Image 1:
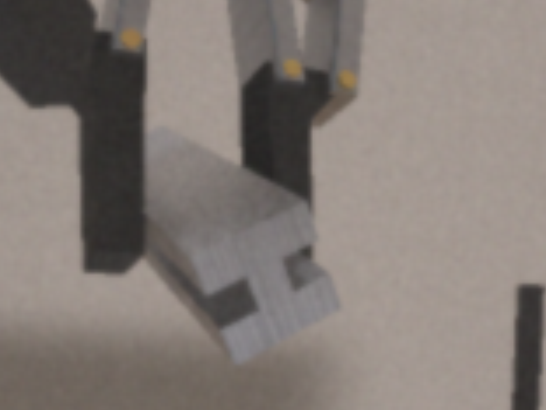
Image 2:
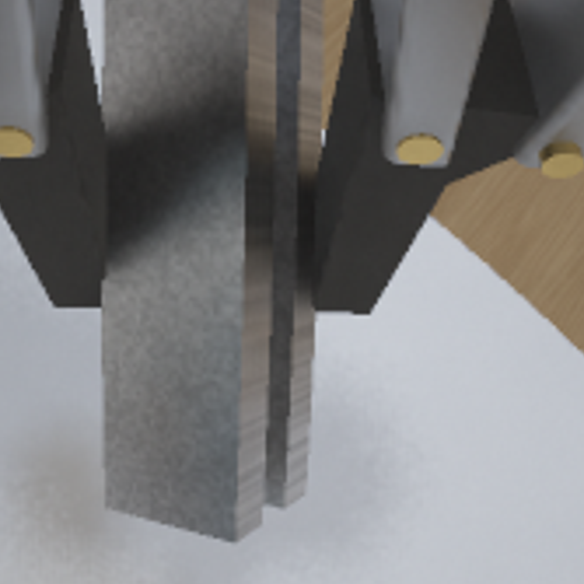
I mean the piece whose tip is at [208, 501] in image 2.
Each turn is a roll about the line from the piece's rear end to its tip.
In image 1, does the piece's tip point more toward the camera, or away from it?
toward
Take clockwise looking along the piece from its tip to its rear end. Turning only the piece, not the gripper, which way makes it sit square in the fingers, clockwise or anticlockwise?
clockwise
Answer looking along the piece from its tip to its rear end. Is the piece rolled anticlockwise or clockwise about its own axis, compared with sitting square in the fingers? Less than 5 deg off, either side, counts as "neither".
anticlockwise
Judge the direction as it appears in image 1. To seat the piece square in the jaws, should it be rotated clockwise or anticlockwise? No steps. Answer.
clockwise
